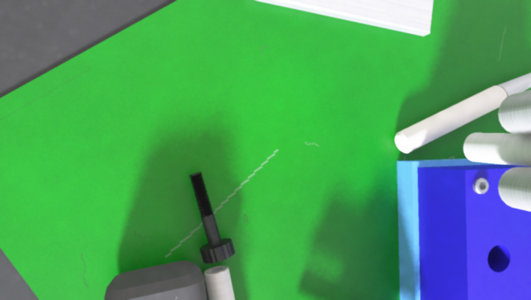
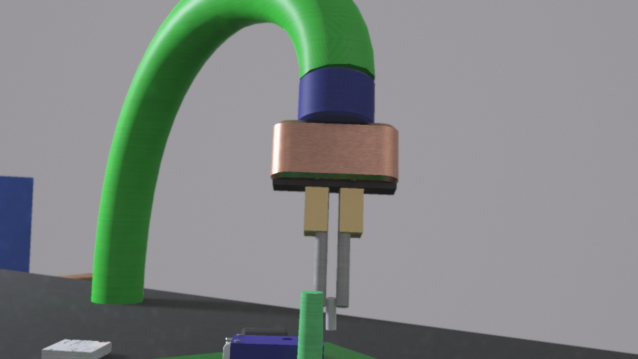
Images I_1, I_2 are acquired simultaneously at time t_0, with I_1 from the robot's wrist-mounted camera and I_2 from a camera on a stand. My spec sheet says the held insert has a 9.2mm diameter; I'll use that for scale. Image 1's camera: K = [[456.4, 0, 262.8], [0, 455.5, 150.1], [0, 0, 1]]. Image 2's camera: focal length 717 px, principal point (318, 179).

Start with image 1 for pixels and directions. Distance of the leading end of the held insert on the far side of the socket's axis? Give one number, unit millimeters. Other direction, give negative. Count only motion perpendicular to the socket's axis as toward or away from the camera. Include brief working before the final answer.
Image 1: tip at (475, 147), socket at (499, 258)
Image 2: tip at (331, 329), socket at (287, 339)
Let g be the gap along the axis, d the offset away from image 1's camera, and s the offset downward in image 1
s ≈ -35.6 mm
In image 1 it looks -14.3 mm out along the axis: 0.69 g + 0.72 d + 0.1 s = -14.3
In image 2 it looks 9.7 mm out along the axis: 0.98 g - 0.19 d + 0.04 s = 9.7
Solving: g = 7.1 mm, d = -21.8 mm
Final answer: -21.8
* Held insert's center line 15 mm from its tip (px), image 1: (513, 149)
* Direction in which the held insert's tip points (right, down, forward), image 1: [-0.29, -0.05, 0.95]
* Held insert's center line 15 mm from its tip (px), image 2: (331, 312)
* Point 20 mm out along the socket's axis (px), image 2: (288, 316)
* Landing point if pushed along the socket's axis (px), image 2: (330, 337)
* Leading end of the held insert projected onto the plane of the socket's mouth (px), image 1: (460, 147)
